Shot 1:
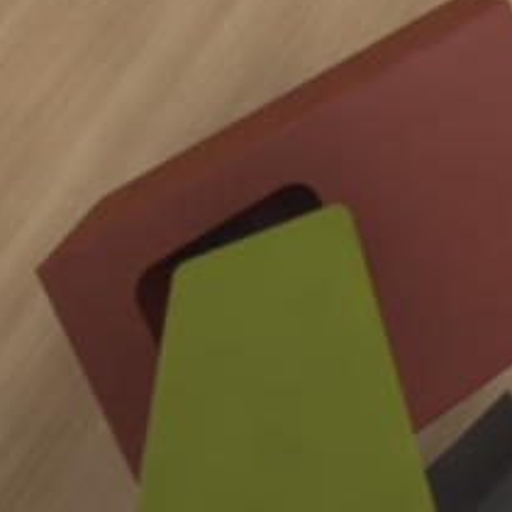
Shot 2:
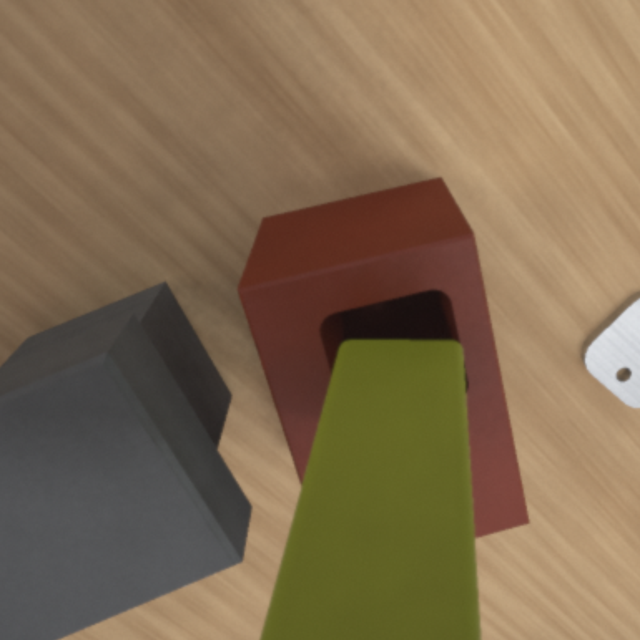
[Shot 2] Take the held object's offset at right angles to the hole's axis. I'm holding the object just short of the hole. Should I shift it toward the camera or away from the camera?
I should shift it toward the camera.
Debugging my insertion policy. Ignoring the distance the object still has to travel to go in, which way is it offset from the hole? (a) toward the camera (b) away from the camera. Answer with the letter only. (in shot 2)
b
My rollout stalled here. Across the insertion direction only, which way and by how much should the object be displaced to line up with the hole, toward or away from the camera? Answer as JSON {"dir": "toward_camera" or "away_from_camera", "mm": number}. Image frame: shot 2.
{"dir": "toward_camera", "mm": 2.7}
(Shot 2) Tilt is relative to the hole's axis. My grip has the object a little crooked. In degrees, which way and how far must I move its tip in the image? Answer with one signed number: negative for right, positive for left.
8.4°
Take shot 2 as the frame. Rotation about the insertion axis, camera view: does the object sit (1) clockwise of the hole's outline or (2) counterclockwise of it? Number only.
1
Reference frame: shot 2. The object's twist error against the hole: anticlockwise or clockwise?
The twist error is clockwise.
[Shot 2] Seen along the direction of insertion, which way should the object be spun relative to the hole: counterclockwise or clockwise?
It should be spun counterclockwise.
